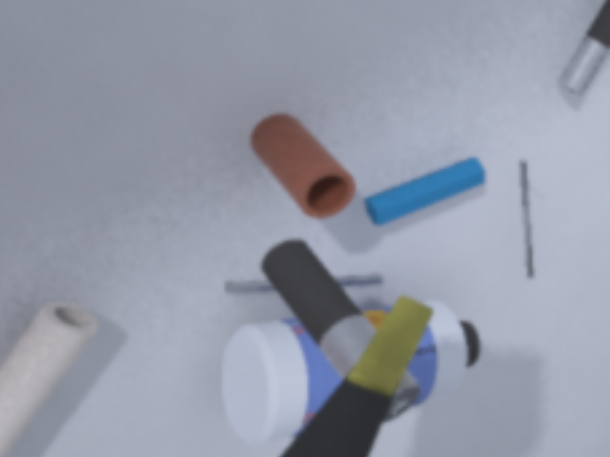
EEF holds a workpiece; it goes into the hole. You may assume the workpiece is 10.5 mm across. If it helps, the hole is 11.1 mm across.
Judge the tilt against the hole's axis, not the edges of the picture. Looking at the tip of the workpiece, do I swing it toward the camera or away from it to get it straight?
Away
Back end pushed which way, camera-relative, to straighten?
Toward the camera.
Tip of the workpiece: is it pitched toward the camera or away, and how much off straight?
Toward, 12°
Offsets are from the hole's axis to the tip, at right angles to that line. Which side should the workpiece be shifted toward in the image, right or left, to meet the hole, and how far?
Right, 16.3 mm
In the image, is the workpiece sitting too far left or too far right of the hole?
Left
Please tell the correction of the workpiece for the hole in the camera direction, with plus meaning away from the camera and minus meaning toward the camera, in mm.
+16.1 mm
